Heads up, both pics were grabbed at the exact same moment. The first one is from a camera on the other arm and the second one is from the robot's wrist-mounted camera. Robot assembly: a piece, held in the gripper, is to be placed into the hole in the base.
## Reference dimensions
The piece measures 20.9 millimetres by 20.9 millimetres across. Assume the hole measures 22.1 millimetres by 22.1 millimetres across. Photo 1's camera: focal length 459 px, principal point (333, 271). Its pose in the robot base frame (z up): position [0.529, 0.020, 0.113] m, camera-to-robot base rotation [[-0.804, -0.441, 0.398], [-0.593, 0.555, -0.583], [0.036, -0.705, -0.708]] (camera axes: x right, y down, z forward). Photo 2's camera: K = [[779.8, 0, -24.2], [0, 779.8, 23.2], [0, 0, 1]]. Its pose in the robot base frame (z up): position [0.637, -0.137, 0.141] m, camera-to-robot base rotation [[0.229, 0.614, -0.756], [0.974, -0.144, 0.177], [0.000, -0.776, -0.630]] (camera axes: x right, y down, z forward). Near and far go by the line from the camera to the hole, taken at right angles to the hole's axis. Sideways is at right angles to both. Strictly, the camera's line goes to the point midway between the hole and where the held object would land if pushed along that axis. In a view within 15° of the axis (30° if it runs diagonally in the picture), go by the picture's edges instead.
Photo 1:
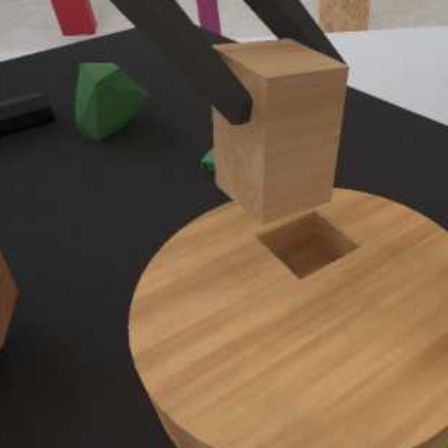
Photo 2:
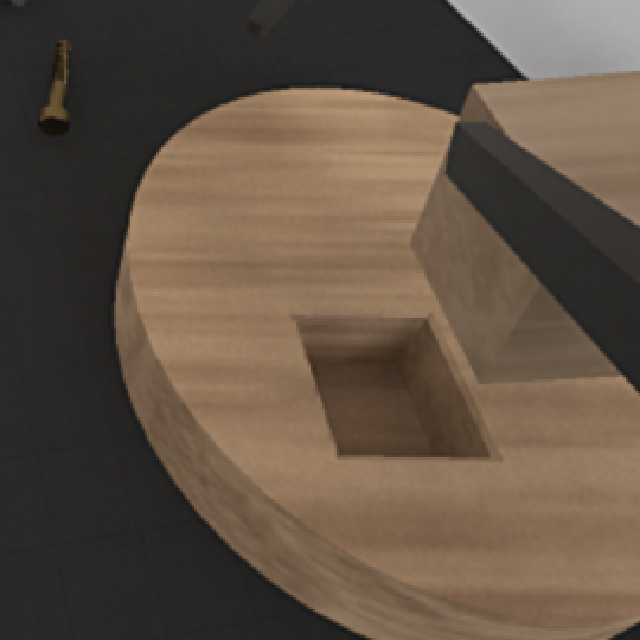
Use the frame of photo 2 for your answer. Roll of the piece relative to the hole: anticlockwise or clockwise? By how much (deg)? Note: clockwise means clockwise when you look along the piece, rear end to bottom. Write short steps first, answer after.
Across its bottom, its midline runs from (482, 238) to (565, 379)
Matched to the hole, that would run from (484, 238) to (564, 379)
So it's rolled about 1° anticlockwise
=> 1° anticlockwise

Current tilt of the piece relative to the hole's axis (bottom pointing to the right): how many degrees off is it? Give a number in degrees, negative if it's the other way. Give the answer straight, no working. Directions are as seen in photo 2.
+4

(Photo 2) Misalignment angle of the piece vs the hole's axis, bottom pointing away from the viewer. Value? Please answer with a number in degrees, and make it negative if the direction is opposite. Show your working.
Bottom at (521, 303)
30 mm back along its center line: (606, 161)
If it were straight, that would be at (638, 157)
The difference has a component of 15.9 px toward the viewer
At about 5.36 px/mm, that's 15.9 / 5.36 = 3.0 mm
Its rear end leans asin(3.0 / 30) = 6° that way, so its bottom points away from the viewer
=> +6

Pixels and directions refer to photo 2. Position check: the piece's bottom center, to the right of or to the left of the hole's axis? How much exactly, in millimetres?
7.3 mm right
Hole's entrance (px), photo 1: (308, 240)
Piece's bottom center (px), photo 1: (273, 193)
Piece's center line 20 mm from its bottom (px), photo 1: (276, 116)
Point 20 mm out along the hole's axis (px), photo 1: (308, 184)
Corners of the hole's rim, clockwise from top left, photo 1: (256, 235), (314, 208), (360, 245), (300, 277)
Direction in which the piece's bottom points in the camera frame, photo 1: [-0.12, 0.76, 0.64]
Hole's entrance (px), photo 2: (387, 379)
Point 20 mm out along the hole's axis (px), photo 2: (435, 308)
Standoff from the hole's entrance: 21.7 mm
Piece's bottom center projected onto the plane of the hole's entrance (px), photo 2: (459, 380)
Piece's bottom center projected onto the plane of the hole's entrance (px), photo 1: (277, 255)

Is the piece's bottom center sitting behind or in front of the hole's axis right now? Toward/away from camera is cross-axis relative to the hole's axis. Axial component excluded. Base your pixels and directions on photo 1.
In front

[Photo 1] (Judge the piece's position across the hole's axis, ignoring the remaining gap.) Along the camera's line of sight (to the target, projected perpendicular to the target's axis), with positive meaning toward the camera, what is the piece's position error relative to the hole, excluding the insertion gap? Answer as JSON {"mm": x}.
{"mm": 6.2}
